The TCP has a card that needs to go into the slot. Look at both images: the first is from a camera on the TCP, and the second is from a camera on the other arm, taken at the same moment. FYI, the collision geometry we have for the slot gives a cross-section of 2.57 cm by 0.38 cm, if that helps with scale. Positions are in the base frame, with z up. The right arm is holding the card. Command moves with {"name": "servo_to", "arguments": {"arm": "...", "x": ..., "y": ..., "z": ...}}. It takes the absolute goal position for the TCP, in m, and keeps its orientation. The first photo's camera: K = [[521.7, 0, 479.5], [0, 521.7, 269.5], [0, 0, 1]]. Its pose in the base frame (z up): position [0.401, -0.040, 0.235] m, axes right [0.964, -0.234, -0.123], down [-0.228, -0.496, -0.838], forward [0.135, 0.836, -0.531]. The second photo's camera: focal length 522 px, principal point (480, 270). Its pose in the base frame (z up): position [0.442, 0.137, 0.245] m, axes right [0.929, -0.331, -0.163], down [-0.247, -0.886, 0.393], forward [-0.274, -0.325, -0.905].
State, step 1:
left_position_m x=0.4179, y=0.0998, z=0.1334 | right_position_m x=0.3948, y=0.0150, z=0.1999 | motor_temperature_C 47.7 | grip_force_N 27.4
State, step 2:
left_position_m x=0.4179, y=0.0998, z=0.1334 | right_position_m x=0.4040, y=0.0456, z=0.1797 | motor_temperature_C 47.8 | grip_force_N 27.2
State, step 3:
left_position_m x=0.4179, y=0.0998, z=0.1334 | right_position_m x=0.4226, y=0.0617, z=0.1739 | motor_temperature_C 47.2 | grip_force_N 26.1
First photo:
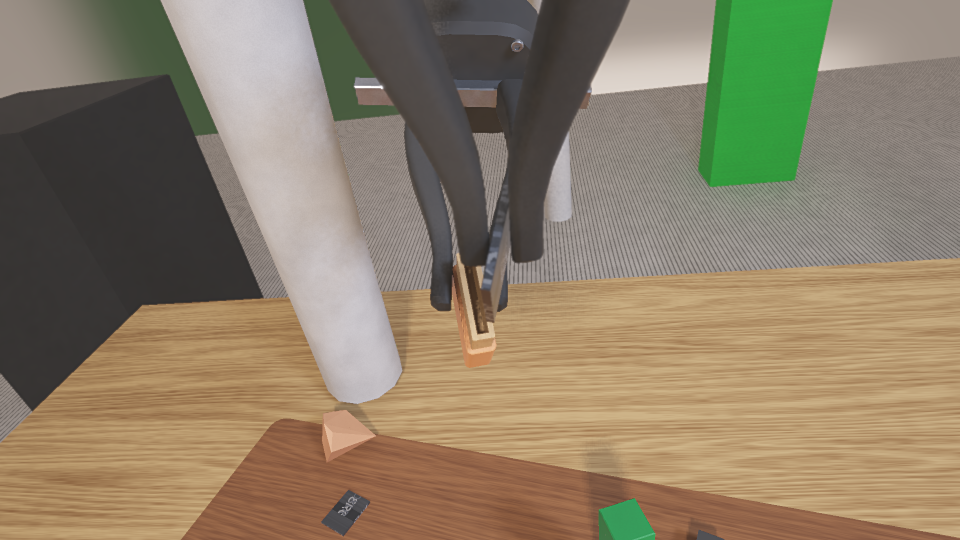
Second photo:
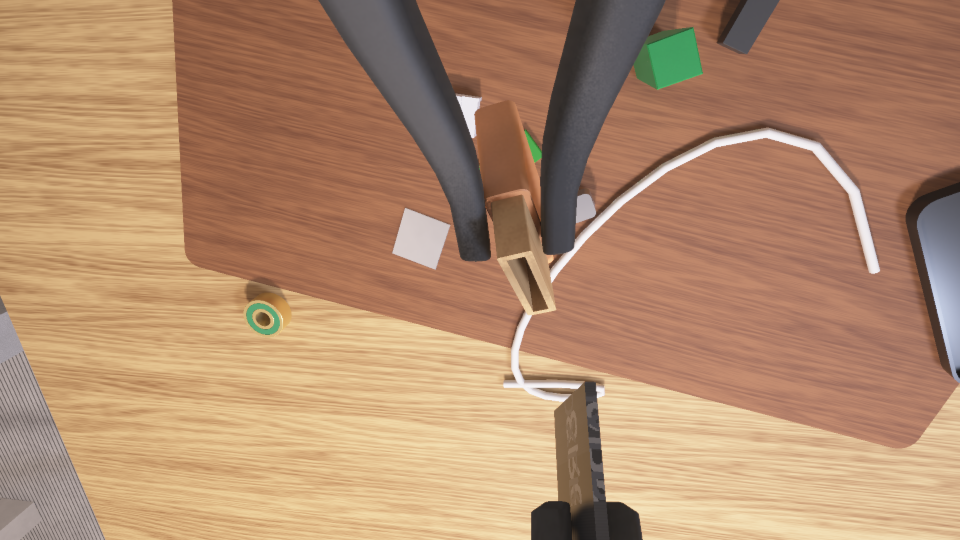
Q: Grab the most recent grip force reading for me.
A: 26.1 N
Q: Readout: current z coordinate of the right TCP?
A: 0.1739 m
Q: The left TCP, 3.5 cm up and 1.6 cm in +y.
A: {"name": "servo_to", "arguments": {"arm": "left", "x": 0.4179, "y": 0.1158, "z": 0.1684}}
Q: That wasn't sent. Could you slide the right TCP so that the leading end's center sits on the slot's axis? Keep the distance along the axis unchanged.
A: {"name": "servo_to", "arguments": {"arm": "right", "x": 0.4182, "y": 0.0653, "z": 0.1768}}
